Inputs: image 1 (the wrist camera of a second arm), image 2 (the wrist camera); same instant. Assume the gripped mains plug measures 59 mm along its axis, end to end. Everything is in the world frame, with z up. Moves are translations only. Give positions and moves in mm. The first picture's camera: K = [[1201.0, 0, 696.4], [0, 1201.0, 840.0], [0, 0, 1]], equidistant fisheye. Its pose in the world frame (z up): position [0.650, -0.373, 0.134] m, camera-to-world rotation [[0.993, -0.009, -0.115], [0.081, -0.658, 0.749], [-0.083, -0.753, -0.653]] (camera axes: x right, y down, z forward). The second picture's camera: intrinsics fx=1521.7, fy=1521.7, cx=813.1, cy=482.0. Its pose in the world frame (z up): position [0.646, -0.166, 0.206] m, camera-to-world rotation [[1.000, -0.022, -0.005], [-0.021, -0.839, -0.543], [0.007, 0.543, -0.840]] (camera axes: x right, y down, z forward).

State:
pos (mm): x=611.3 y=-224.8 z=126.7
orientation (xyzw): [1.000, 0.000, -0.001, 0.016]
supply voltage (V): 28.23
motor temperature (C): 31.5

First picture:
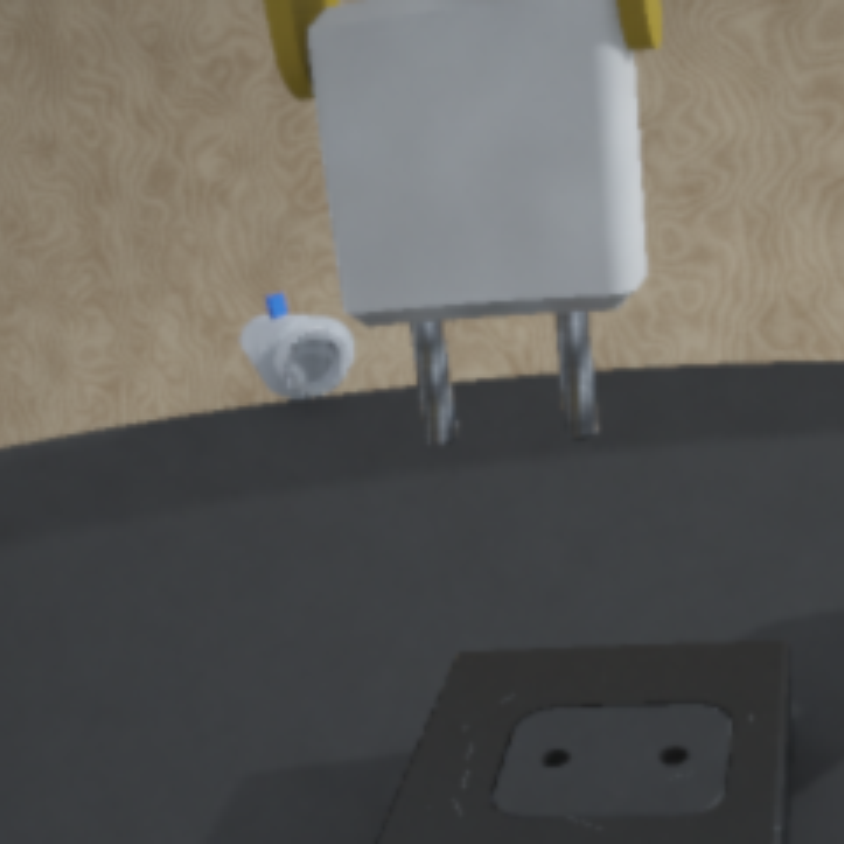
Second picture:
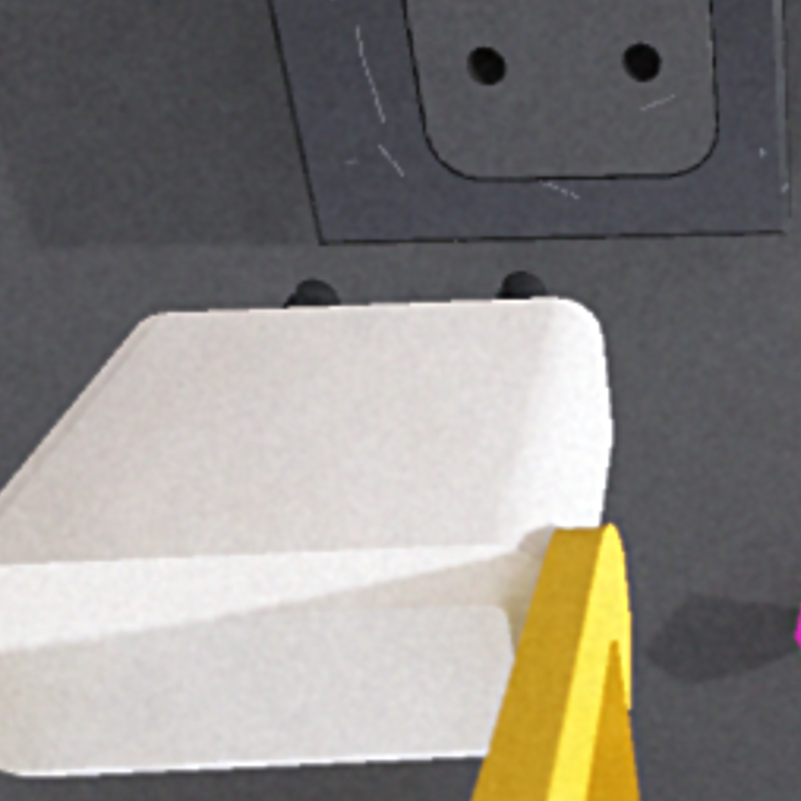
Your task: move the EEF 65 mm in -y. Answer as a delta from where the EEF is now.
x=0.0 y=-65.0 z=0.0
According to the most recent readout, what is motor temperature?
31.5 C
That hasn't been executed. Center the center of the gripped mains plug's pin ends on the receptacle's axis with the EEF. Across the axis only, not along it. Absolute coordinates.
x=617.7 y=-221.1 z=126.7
